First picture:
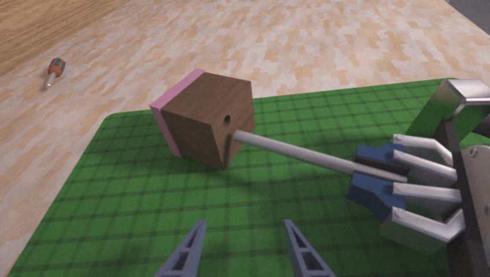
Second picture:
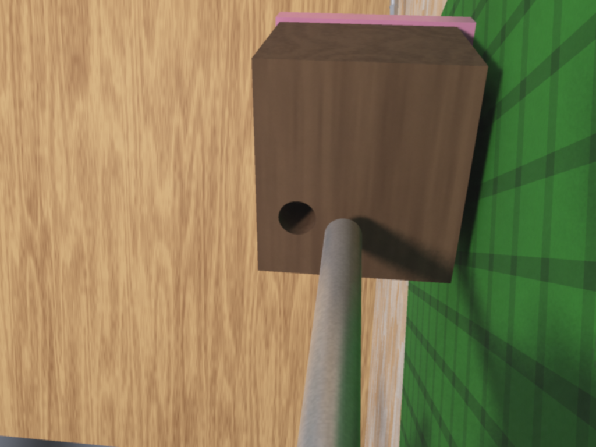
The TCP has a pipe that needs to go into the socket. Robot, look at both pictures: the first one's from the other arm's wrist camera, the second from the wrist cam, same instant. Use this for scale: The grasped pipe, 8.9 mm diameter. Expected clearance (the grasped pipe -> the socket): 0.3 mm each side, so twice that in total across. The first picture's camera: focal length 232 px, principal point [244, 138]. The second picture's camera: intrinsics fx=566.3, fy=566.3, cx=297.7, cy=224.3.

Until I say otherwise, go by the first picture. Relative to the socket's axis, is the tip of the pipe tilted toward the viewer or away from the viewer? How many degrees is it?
toward, 1°
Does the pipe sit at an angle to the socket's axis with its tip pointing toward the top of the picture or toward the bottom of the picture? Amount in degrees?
down, 1°
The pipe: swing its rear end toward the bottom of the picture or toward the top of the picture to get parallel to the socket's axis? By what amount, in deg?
down, 1°
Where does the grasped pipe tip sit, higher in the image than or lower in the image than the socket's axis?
lower
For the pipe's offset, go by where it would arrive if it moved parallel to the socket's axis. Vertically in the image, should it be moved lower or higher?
Higher
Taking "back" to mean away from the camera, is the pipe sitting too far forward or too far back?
too far back
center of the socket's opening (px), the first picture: [226, 121]
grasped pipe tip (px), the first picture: [236, 135]
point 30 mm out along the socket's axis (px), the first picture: [264, 132]
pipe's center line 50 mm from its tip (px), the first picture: [301, 154]
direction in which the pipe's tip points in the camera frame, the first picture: [-0.88, -0.26, 0.39]
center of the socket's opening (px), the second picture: [297, 218]
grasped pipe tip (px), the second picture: [343, 235]
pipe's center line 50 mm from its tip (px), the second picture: [333, 381]
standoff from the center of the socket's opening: 0.64 cm
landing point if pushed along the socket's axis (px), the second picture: [344, 222]
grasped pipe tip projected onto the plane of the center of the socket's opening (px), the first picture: [229, 133]
